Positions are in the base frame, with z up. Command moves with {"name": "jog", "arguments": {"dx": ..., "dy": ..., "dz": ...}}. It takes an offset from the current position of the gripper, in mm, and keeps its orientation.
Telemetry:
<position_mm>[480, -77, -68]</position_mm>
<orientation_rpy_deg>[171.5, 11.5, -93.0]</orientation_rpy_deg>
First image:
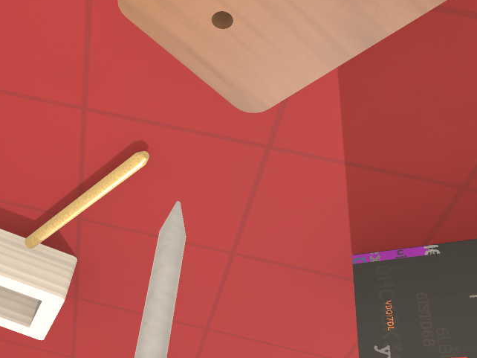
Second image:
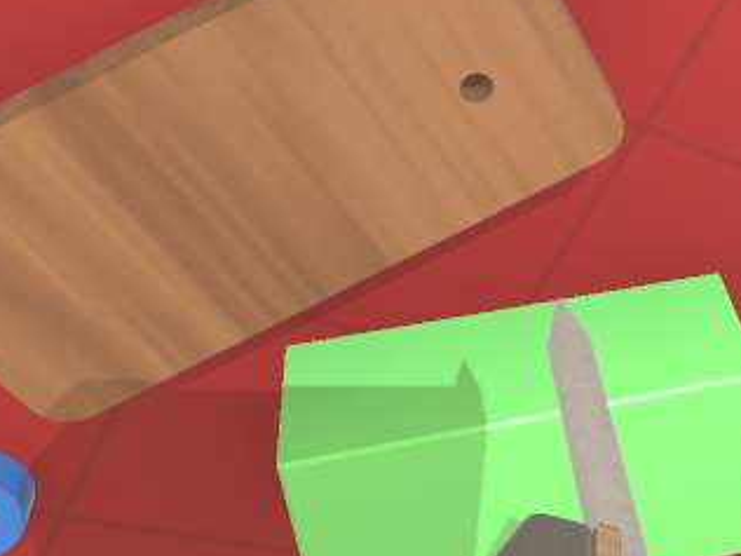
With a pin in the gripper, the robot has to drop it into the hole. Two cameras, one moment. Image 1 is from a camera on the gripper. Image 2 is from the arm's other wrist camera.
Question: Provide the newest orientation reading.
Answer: [171.5, 11.5, -93.0]
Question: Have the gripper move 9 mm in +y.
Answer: {"name": "jog", "arguments": {"dx": 0, "dy": 9, "dz": 0}}
